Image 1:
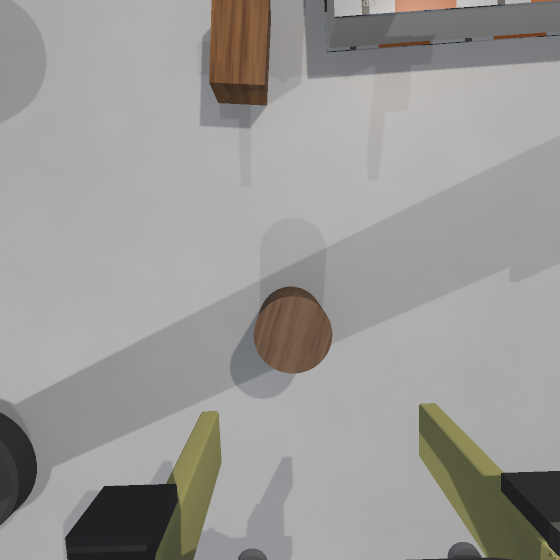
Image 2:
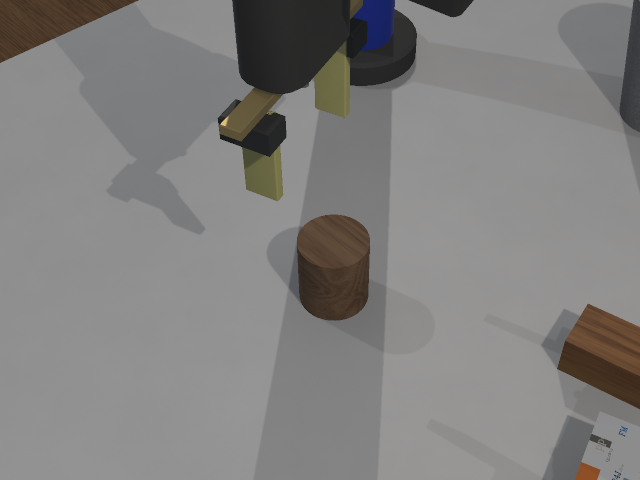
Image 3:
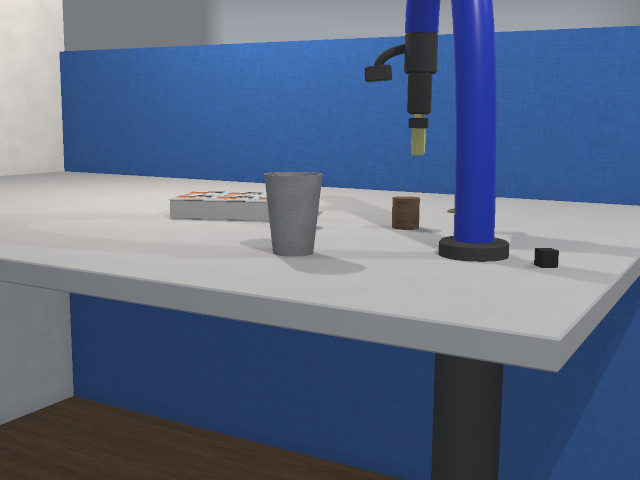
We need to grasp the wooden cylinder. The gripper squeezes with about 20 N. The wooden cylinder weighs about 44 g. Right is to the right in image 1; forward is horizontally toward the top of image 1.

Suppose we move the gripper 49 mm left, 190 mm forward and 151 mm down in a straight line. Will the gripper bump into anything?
Yes
